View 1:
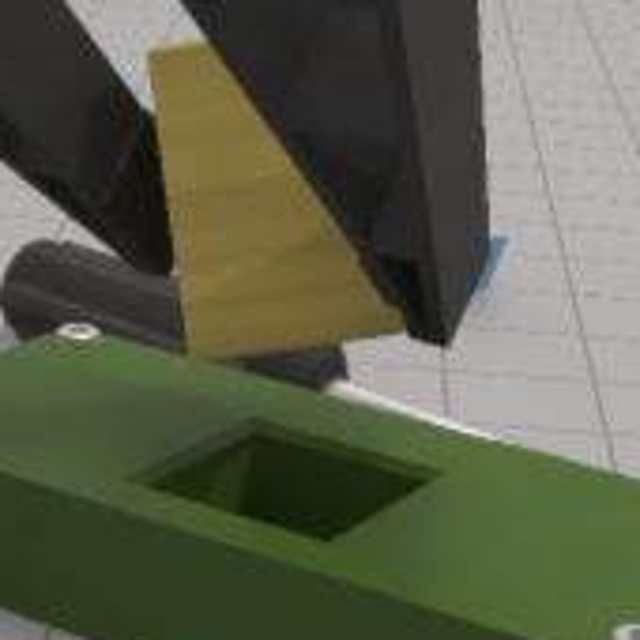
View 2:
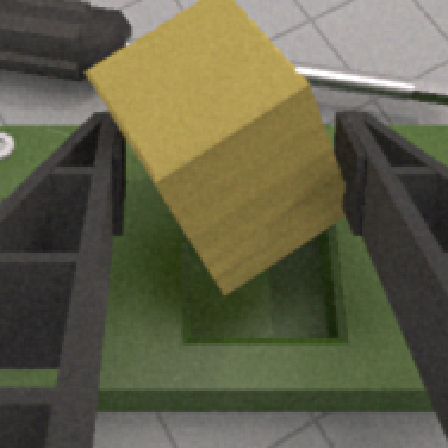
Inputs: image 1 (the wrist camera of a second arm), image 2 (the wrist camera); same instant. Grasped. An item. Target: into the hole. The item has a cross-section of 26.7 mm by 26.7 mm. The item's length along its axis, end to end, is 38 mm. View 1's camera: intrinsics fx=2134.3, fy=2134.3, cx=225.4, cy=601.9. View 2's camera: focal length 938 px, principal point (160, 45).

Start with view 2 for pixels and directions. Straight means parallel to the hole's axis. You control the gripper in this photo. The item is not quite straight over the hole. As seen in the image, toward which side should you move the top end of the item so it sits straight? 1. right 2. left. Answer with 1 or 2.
1

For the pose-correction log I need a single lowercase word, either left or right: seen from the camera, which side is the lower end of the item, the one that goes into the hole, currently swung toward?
right

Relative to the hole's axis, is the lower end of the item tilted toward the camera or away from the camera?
Toward

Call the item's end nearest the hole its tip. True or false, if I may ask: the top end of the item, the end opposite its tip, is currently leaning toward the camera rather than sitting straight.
False

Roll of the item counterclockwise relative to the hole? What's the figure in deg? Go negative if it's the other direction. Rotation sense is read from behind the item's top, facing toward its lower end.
28

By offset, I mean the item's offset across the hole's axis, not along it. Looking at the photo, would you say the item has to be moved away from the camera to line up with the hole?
No

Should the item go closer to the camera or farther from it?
Closer

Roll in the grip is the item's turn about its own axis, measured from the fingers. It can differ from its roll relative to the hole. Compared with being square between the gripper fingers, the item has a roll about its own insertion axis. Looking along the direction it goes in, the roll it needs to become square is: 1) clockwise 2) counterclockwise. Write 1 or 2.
1

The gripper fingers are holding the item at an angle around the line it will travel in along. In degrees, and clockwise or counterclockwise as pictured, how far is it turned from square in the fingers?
27 degrees, counterclockwise
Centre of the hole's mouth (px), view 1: (287, 475)
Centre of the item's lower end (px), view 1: (304, 345)
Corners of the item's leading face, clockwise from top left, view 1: (196, 362), (218, 354), (404, 328), (399, 334)
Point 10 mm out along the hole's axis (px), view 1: (292, 402)
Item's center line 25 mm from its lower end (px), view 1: (278, 149)
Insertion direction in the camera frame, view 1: [-0.06, 0.90, 0.43]
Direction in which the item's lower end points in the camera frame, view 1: [0.14, 0.98, 0.14]
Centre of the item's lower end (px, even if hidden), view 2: (252, 201)
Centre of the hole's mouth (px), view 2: (261, 264)
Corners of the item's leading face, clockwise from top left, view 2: (163, 191), (274, 120), (348, 212), (227, 292)
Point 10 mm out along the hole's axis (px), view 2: (266, 245)
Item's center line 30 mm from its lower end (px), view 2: (205, 106)
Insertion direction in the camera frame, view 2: [0.00, 0.54, 0.84]
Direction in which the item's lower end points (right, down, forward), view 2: [0.32, 0.62, 0.71]
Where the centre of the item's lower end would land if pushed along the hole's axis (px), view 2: (245, 233)
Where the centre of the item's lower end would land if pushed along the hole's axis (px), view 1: (296, 457)
